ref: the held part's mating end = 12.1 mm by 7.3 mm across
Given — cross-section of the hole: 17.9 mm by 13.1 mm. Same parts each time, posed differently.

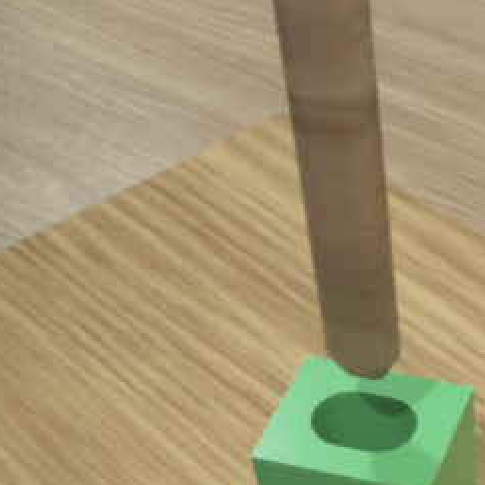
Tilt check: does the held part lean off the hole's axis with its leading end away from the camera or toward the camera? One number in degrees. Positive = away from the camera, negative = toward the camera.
0.0
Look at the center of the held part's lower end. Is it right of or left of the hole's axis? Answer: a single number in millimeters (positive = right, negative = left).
1.3
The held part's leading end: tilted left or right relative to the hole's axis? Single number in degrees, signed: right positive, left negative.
0.0
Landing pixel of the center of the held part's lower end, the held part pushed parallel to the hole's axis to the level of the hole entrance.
x=371, y=409

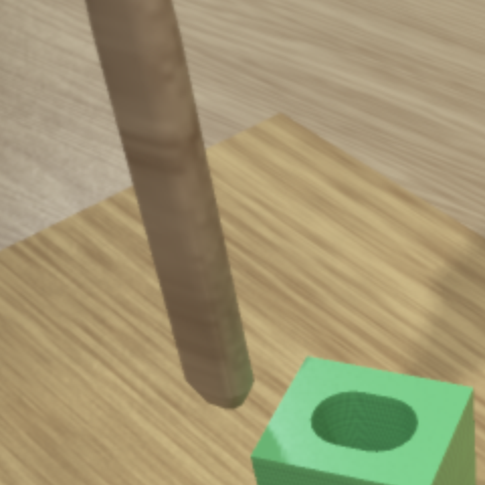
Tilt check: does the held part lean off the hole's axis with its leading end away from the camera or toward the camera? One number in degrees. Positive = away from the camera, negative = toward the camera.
-3.1
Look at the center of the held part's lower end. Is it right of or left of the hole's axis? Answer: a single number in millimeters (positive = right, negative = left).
-21.7
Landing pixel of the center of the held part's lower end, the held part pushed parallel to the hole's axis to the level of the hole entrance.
x=226, y=407

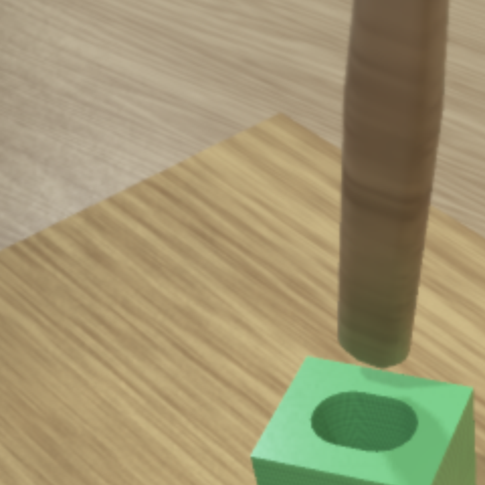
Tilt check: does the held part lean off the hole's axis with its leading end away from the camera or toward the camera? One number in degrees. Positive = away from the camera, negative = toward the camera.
20.8
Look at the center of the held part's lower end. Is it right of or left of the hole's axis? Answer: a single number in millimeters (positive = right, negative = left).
2.8
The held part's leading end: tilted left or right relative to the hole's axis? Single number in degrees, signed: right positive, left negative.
-5.6
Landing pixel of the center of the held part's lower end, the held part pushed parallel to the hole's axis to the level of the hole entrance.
x=375, y=379

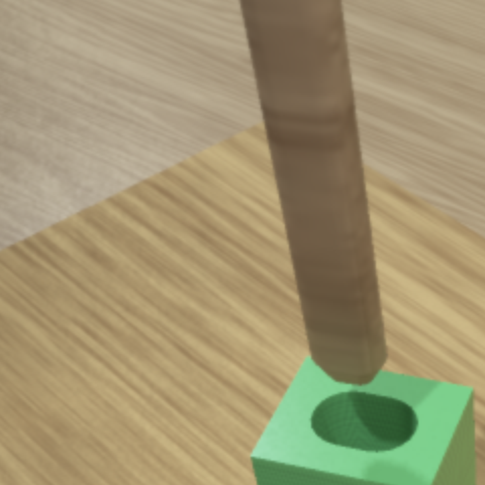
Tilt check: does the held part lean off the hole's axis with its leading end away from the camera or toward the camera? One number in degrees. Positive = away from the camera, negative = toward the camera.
2.6
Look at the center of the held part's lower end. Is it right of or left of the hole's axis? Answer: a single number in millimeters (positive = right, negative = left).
-0.9
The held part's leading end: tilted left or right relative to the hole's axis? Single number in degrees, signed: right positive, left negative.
1.2
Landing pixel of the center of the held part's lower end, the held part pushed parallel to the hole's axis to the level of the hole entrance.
x=358, y=422

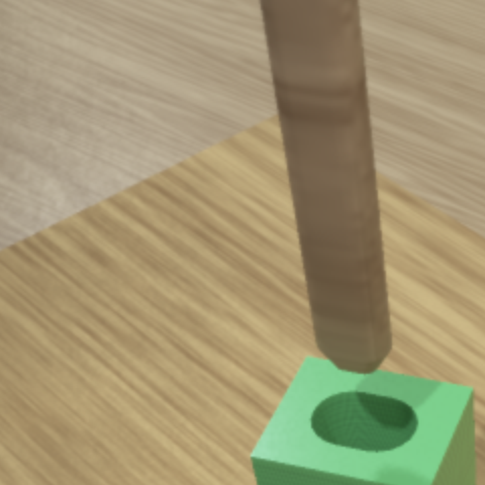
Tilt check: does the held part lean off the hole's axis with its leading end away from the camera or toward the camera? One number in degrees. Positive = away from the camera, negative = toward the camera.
0.0
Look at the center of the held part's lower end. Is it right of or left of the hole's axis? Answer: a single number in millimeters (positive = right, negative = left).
0.0
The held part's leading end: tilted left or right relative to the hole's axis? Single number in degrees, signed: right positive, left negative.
0.0
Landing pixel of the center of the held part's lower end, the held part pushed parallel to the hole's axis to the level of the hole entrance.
x=364, y=421

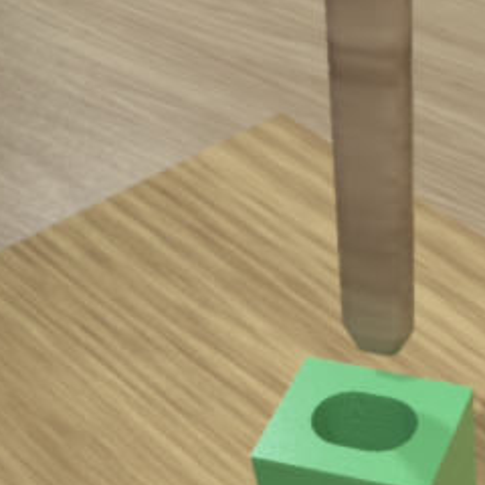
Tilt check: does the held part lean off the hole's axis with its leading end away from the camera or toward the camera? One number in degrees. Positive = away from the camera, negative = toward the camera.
-10.6
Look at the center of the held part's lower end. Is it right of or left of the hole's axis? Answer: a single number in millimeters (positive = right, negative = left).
3.8
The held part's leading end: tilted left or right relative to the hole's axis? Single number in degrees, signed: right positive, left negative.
-4.3
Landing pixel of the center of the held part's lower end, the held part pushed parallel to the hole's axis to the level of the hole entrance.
x=382, y=384

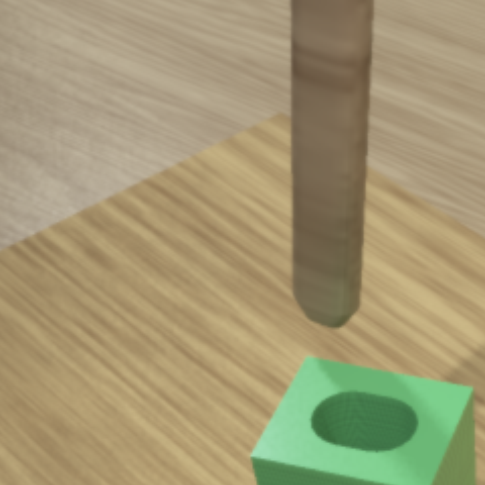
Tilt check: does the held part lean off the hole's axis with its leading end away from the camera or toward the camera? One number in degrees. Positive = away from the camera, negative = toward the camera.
-2.4
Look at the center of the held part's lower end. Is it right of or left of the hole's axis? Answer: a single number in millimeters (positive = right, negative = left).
-3.9
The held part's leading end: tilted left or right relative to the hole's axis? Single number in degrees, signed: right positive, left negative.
-8.2
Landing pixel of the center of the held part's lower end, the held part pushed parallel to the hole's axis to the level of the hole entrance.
x=328, y=332
